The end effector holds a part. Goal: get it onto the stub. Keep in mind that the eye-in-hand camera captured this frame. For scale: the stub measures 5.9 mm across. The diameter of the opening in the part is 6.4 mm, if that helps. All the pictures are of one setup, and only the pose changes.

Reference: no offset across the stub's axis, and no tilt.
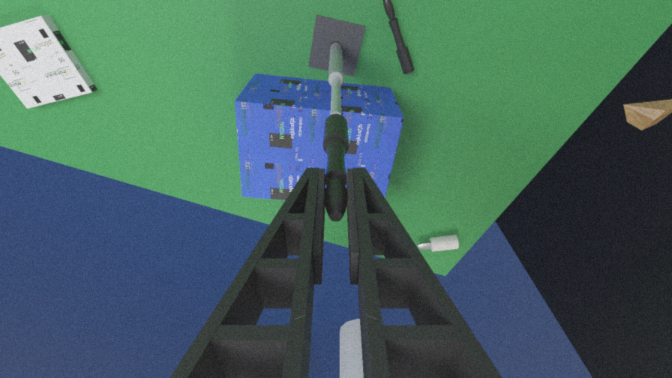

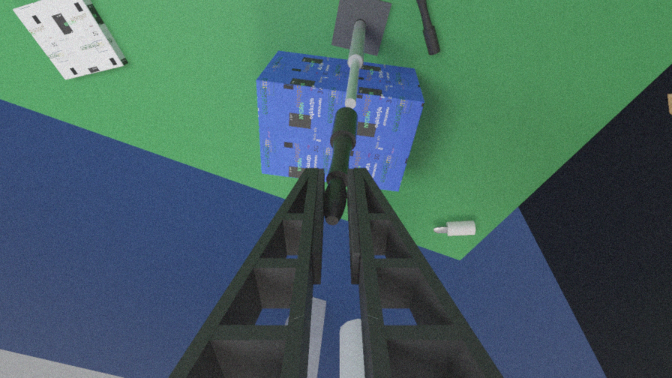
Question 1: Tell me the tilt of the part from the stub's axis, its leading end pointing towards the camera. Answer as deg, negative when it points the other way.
0
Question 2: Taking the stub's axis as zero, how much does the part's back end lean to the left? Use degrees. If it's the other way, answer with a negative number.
0
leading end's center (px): (346, 117)

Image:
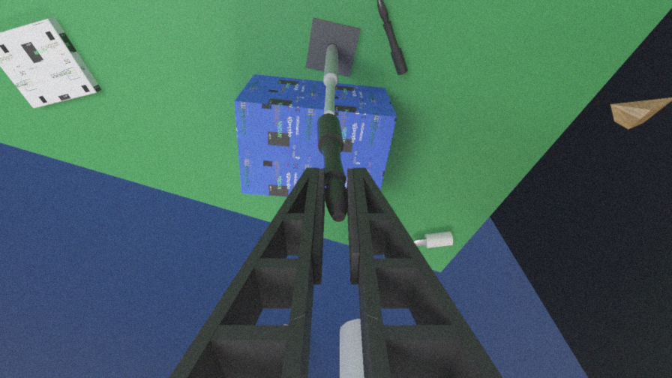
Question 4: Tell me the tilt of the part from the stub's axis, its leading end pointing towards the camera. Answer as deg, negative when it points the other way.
0
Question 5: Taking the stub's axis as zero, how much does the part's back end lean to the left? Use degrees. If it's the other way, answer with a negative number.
-4
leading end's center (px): (328, 124)

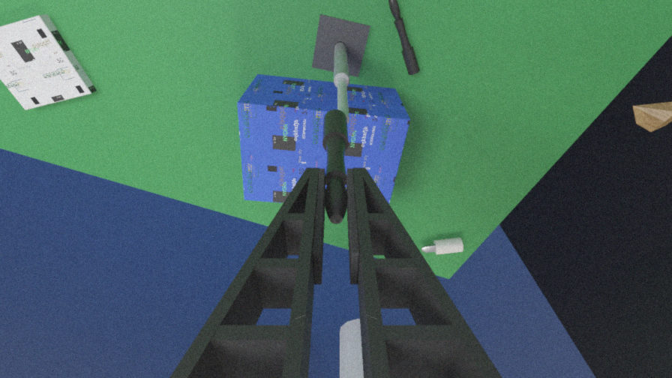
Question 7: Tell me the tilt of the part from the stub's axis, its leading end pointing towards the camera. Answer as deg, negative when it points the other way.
3
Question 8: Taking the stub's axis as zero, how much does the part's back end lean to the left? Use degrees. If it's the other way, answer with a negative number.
0
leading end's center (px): (335, 120)

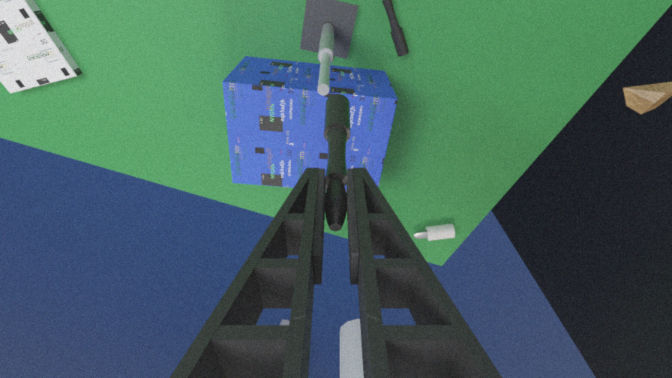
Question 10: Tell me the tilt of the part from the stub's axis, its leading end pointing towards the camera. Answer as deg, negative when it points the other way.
12
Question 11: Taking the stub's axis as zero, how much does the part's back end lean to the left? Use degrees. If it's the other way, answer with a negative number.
1
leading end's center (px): (337, 104)

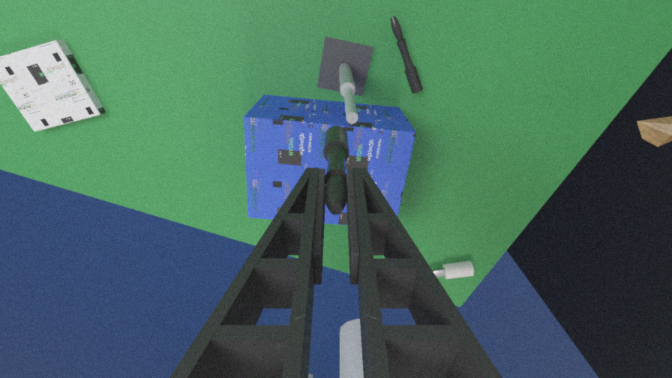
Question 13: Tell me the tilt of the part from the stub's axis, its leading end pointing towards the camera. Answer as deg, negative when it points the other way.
-1
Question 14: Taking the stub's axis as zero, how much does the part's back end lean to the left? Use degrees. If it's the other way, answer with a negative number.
0
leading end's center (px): (336, 136)

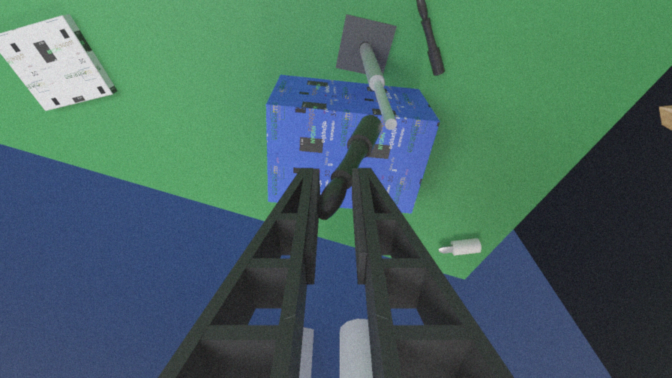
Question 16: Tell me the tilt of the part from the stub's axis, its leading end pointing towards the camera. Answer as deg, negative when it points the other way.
-6
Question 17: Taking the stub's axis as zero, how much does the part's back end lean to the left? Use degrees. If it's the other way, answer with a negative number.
16
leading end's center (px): (370, 125)

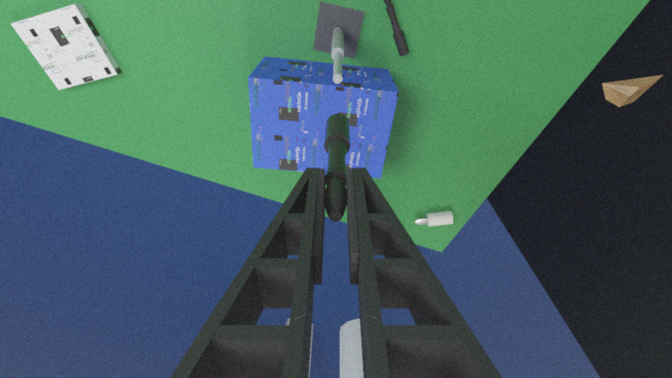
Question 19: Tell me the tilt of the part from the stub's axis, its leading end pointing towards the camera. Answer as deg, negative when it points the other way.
0
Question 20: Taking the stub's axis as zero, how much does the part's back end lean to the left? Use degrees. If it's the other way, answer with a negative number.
0
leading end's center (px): (337, 124)
